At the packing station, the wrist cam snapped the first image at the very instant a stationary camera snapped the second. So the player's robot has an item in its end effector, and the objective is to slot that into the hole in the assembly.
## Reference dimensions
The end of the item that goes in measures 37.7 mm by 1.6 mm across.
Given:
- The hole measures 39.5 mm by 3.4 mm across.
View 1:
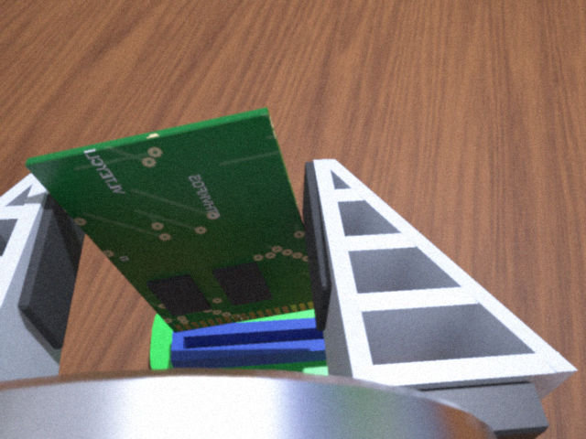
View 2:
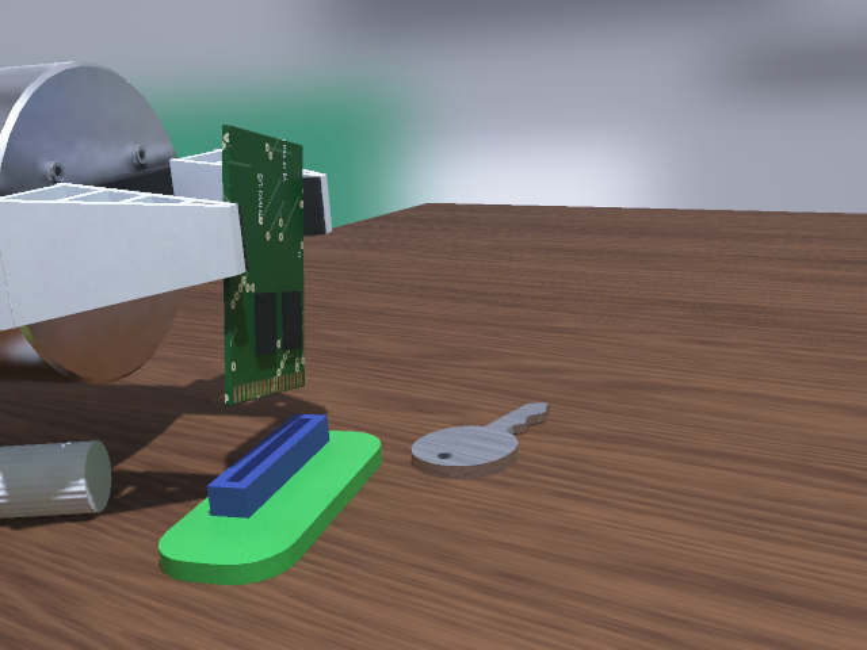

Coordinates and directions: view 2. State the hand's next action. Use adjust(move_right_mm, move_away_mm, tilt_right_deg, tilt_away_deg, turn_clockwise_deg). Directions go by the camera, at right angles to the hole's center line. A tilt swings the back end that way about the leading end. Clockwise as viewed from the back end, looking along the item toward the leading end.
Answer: adjust(-0.6, -2.0, -6, -11, 0)
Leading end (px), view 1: [250, 317]
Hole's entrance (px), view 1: [260, 337]
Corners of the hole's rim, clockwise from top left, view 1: [183, 336], [334, 326], [336, 338], [182, 349]
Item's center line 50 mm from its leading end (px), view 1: [170, 182]
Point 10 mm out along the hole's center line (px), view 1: [258, 320]
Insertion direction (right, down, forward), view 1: [-0.02, 0.61, 0.79]
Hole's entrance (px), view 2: [271, 447]
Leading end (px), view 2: [267, 395]
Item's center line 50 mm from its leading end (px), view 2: [265, 181]
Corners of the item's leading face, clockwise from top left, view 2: [225, 405], [298, 386], [304, 386], [231, 405]
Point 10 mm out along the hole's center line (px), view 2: [266, 407]
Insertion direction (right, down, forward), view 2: [0.07, 0.96, 0.25]
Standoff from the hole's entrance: 12.5 mm
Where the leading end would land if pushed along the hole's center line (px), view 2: [273, 444]
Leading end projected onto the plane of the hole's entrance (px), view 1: [252, 339]

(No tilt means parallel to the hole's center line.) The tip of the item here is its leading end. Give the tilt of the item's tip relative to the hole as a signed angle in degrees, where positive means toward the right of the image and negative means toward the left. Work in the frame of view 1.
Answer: +12°

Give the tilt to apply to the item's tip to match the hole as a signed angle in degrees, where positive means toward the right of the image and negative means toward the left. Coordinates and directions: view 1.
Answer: -12°
